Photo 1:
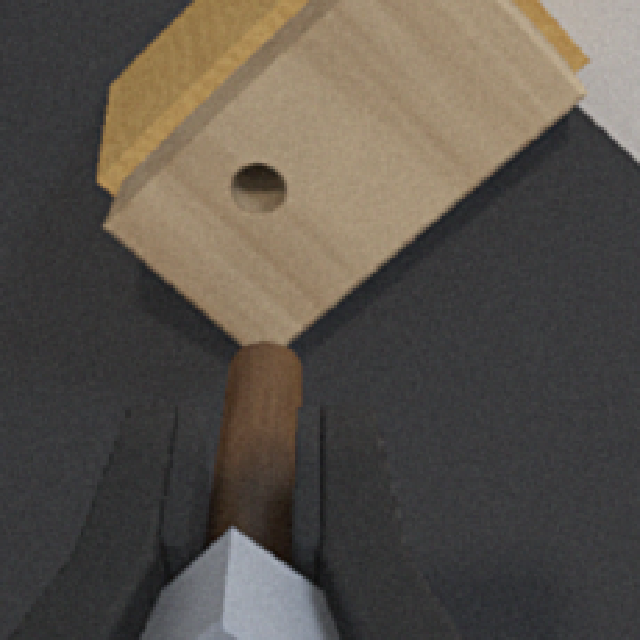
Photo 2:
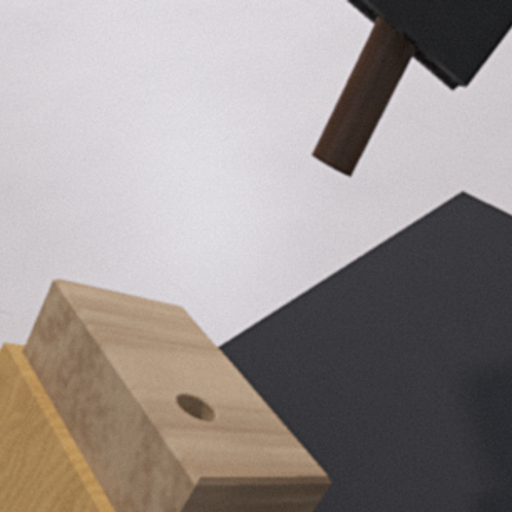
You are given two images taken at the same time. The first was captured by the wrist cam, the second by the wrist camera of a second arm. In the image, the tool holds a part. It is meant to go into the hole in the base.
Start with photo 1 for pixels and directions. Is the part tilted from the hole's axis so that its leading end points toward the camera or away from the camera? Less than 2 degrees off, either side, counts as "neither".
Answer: Away

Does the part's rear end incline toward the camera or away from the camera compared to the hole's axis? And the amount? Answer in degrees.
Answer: 2 degrees toward
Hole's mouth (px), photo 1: [258, 190]
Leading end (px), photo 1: [265, 373]
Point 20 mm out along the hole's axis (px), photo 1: [250, 249]
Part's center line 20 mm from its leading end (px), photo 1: [255, 481]
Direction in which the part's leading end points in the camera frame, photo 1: [0.00, -0.53, 0.85]
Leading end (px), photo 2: [331, 166]
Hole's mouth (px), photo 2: [197, 407]
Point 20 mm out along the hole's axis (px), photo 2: [245, 319]
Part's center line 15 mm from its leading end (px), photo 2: [374, 79]
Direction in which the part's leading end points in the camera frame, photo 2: [-0.47, 0.81, 0.35]
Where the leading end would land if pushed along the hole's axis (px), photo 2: [201, 401]
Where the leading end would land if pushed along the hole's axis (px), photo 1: [280, 191]

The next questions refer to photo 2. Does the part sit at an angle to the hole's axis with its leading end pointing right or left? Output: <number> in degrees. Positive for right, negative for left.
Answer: +2

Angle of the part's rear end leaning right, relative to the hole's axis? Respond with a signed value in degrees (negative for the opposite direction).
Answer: -2

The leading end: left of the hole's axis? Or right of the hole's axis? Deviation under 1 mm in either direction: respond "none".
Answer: none

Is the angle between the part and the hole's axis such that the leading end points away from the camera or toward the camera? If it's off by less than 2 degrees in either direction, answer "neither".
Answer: neither
